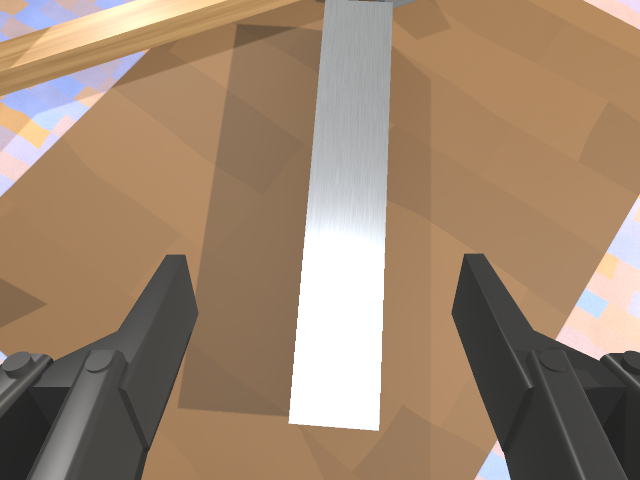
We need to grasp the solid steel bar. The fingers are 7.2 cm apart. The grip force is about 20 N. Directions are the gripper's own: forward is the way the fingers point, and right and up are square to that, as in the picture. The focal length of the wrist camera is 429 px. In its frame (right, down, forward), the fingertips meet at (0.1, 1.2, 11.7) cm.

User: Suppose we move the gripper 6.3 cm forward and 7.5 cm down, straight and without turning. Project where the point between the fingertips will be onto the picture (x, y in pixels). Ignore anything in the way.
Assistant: (324, 321)

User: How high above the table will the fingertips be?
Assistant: -0.3 cm

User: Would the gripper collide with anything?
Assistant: Yes.

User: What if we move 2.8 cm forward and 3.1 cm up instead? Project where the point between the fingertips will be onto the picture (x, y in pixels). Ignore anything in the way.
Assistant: (323, 139)

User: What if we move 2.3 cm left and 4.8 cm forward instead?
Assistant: (260, 201)

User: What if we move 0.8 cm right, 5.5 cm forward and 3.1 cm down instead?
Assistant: (344, 258)

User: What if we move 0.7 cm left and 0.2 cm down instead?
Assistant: (299, 290)

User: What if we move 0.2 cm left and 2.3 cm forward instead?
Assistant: (319, 239)

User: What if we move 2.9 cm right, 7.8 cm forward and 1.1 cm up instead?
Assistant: (394, 141)

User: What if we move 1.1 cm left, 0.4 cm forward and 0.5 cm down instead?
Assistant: (287, 291)

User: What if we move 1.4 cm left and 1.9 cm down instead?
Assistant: (277, 334)
